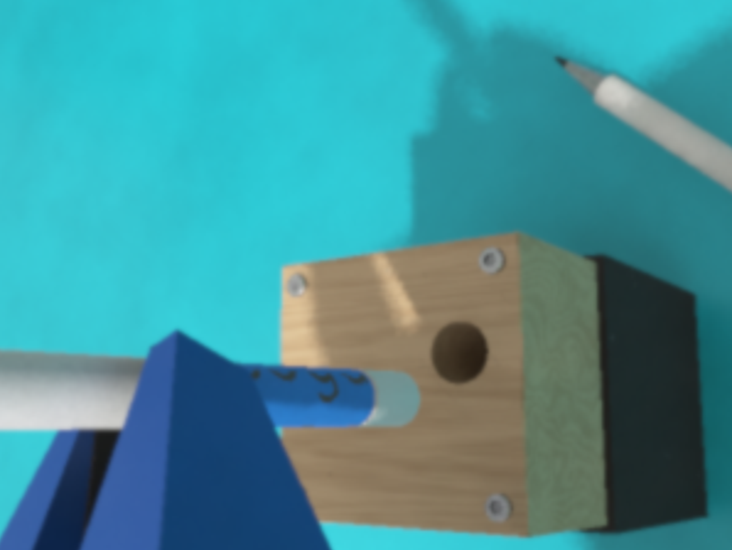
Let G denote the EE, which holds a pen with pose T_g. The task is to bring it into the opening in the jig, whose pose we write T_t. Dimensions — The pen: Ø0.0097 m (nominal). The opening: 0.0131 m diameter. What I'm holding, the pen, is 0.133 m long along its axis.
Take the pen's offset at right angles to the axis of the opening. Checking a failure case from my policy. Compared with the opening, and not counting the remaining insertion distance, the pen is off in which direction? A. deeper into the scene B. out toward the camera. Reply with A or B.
B
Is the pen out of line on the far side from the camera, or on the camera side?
On the camera side, 5.7 mm.
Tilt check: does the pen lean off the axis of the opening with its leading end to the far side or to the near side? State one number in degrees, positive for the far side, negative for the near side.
-6
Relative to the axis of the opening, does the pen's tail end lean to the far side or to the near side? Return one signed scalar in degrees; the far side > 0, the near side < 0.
6
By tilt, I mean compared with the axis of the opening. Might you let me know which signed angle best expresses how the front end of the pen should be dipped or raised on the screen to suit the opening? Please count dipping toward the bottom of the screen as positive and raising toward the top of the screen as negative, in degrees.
+2°
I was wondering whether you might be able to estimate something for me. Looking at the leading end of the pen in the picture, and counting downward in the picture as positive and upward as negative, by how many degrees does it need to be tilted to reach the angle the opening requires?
+2°
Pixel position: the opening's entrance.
(459, 352)
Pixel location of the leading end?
(400, 398)
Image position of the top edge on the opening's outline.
(462, 321)
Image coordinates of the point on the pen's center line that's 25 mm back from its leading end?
(305, 396)
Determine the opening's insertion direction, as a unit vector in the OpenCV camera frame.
[0.65, 0.11, 0.75]
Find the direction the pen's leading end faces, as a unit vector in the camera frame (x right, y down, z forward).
[0.72, 0.08, 0.69]
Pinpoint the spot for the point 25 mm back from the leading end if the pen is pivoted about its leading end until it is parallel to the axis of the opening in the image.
(317, 392)
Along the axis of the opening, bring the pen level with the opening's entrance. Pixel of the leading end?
(478, 405)
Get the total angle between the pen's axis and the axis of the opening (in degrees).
6
